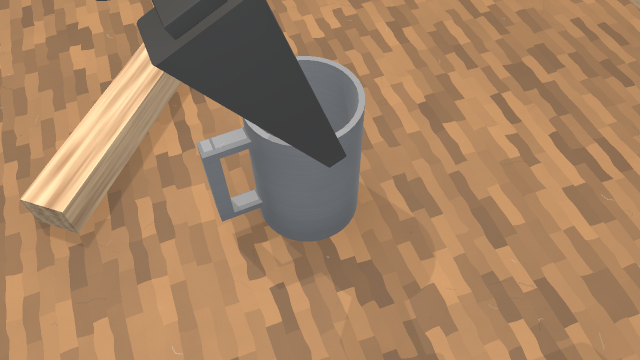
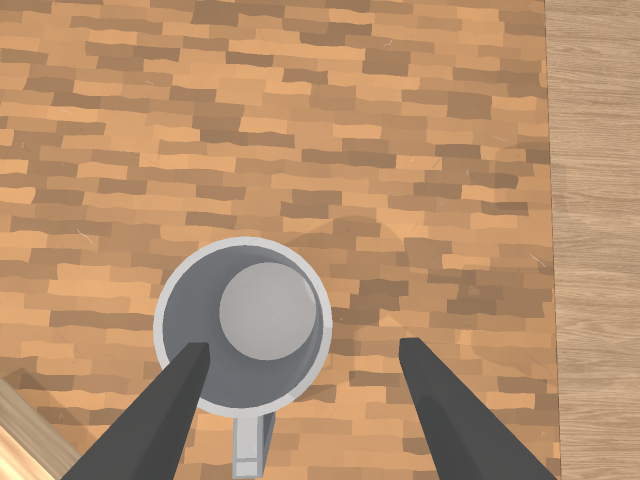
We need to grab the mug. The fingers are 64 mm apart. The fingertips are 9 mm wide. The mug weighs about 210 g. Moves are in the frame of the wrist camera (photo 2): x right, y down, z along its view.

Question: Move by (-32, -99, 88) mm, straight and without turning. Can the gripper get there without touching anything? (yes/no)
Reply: no

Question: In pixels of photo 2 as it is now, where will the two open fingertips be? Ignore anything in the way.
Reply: (200, 131) and (312, 132)

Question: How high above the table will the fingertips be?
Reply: 42 mm
